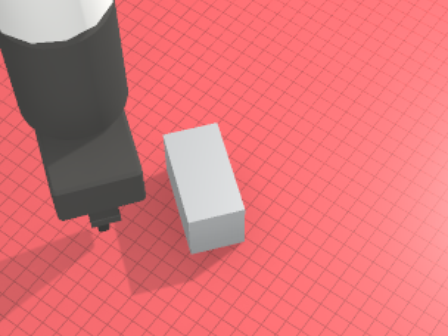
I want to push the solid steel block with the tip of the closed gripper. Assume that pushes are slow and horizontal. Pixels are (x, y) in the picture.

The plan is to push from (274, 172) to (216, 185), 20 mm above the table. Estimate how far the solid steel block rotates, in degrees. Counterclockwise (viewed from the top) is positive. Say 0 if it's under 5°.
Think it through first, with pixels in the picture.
In the picture, it goes mostly left.
The center of mass is at (204, 188).
The push's line passes through the center of mass.
Pushing left, through the center of mass, slides it with almost no turn.
Answer: 0
